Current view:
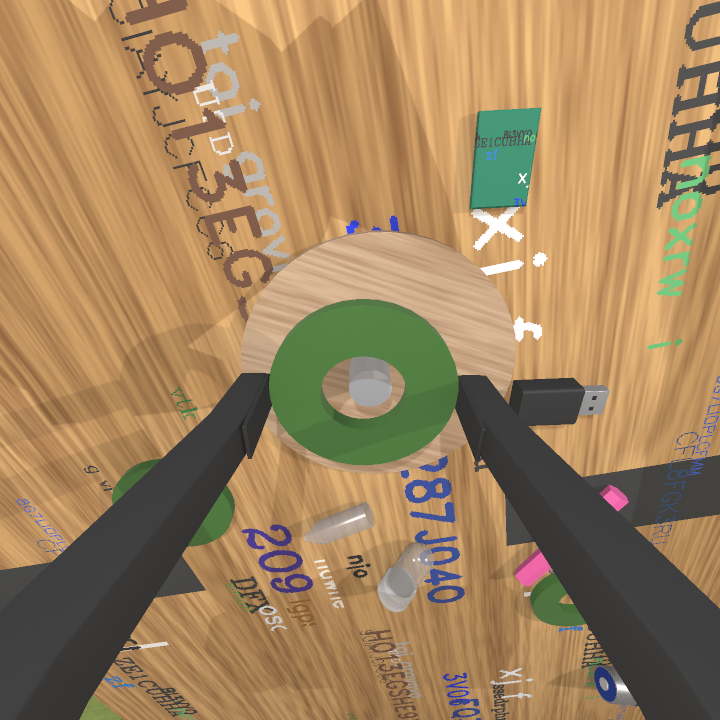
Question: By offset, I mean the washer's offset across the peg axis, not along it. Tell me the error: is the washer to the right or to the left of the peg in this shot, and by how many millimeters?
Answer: To the left, 2 millimeters
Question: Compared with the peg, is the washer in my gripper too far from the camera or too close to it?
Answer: It's too close to the camera.
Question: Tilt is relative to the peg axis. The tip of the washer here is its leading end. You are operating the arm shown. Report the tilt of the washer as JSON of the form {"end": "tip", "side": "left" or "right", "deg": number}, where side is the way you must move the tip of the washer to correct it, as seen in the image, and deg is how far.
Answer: {"end": "tip", "side": "left", "deg": 2}
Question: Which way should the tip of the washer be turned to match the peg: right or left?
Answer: Left
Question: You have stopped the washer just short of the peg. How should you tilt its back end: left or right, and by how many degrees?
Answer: Right, 2°
